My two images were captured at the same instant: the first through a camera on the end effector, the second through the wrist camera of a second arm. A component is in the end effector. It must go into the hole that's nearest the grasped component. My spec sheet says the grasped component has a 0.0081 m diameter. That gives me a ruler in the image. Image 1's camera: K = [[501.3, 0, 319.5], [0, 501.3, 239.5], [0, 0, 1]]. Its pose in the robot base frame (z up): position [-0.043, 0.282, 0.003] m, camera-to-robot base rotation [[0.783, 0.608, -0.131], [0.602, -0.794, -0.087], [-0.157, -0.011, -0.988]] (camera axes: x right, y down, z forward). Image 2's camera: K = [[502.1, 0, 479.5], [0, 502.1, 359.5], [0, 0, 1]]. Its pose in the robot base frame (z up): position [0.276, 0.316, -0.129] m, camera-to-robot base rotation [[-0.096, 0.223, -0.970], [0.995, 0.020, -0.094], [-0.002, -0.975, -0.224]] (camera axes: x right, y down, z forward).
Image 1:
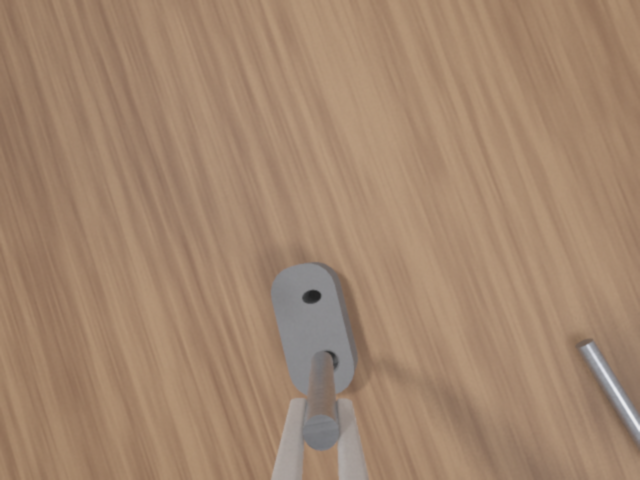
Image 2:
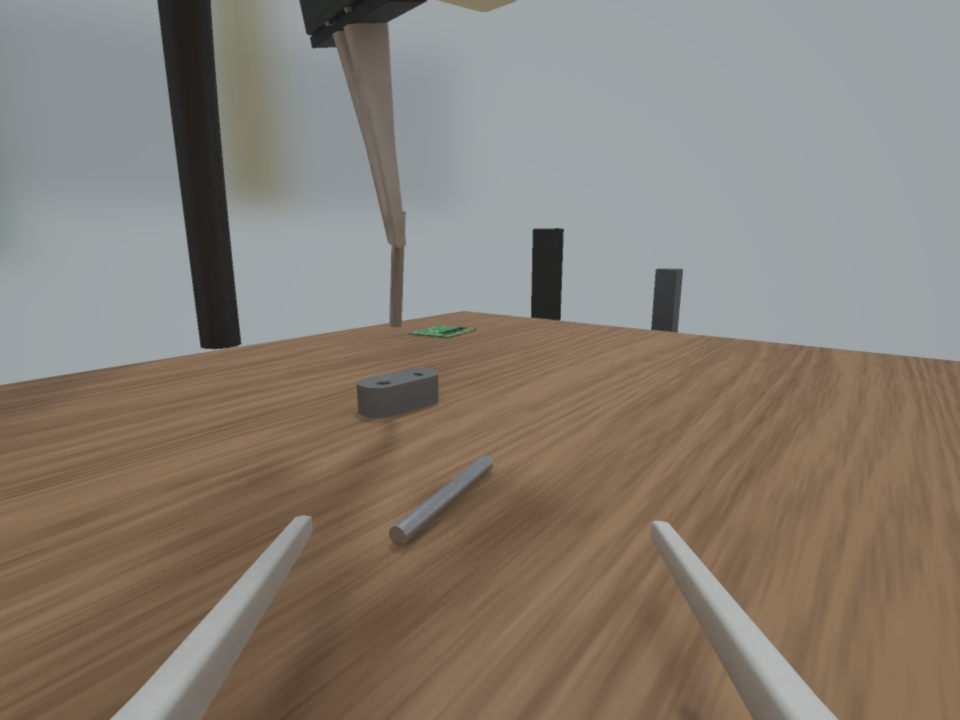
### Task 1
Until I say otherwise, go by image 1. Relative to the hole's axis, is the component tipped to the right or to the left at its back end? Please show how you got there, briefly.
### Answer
Leading end at [321, 362]
50 mm back along its center line: [321, 403]
If it were straight, that would be at [293, 404]
The difference has a component of 27.5 px to the right
At about 3.66 px/mm, that's 27.5 / 3.66 = 7.5 mm
Its back end leans asin(7.5 / 50) = 9° that way, so its leading end points to the left
Answer: Right

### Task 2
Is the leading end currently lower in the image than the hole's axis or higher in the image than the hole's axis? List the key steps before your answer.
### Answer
Leading end at [321, 362], hole at [327, 361]
Gap along the axis ≈ 37.6 mm
Pushed straight in, it lands at [334, 342]
Its miss has a component of 19.5 px toward the top of the picture
Scale that way ≈ 2.27 px/mm
Offset = 19.5 / 2.27 = 8.6 mm
Answer: Higher
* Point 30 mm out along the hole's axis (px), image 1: [316, 379]
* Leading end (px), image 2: [395, 325]
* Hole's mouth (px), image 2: [383, 382]
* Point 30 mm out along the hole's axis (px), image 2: [381, 337]
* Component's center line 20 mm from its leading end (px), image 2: [396, 295]
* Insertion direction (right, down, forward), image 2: [0.00, 0.97, 0.22]
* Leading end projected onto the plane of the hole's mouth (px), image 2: [397, 381]

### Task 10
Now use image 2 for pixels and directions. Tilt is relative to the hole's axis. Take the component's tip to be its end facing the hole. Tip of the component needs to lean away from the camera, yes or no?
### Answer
No

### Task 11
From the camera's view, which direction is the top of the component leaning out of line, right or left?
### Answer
Right
